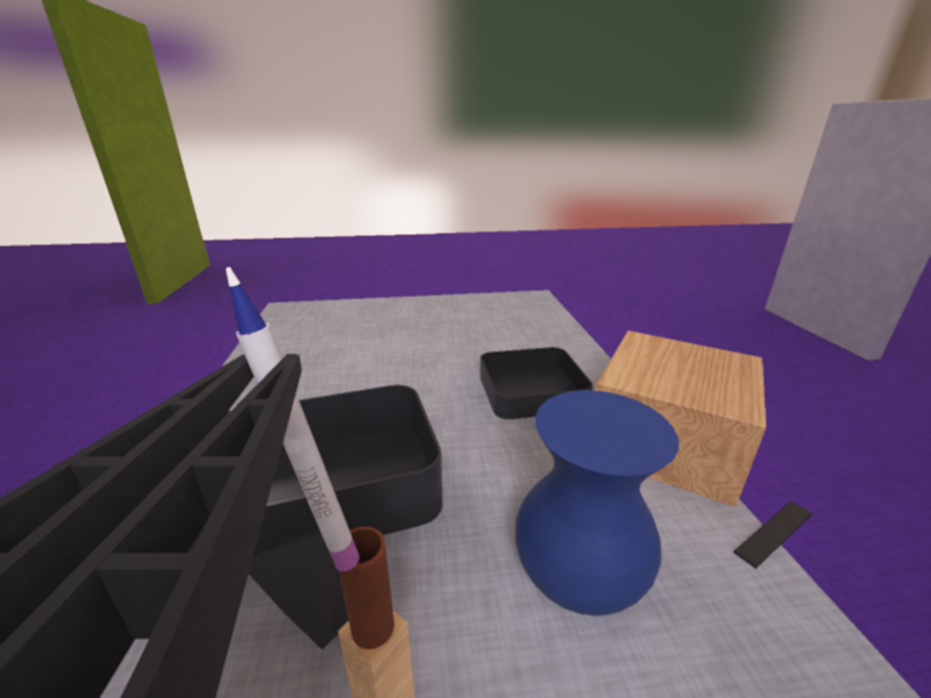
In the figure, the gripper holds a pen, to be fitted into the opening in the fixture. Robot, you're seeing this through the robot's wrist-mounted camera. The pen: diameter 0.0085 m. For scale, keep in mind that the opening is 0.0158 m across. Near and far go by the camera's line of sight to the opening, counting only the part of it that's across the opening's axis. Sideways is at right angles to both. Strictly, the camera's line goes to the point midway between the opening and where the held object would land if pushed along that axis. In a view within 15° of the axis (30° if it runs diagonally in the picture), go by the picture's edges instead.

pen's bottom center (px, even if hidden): [348, 562]
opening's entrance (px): [360, 545]
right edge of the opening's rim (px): [380, 539]
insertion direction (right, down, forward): [0.00, 0.89, 0.45]
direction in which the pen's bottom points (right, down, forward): [0.16, 0.89, 0.44]
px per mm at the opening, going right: 2.7
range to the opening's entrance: 19.0 cm
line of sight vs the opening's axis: 40.7°
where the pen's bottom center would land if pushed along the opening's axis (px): [349, 567]
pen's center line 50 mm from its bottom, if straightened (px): [328, 455]

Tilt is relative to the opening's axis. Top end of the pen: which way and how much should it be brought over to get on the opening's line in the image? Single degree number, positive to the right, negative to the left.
8.3°

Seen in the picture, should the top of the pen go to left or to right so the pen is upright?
right

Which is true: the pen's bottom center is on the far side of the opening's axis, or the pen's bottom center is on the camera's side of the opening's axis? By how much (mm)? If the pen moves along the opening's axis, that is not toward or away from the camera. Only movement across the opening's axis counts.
camera's side, 7.9 mm

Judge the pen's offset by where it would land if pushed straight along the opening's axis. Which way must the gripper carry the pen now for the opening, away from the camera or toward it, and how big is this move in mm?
Away from the camera, 7.9 mm.

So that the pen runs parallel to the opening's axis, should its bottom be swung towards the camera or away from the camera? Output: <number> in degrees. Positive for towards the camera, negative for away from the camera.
-3.6

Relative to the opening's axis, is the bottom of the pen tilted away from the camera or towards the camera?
towards
